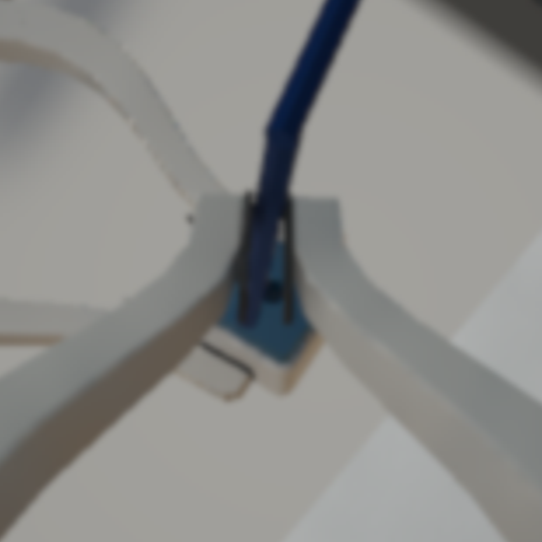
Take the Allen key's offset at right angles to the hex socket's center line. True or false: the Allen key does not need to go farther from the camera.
False
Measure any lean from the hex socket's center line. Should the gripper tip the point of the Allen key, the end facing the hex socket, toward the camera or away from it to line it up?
Toward the camera
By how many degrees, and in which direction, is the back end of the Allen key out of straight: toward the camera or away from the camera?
2°, toward the camera
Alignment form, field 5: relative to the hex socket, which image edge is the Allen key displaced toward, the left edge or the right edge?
Left edge
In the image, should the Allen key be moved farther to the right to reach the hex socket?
Yes
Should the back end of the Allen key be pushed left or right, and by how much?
Left, 4°
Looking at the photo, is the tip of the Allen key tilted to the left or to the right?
To the left.
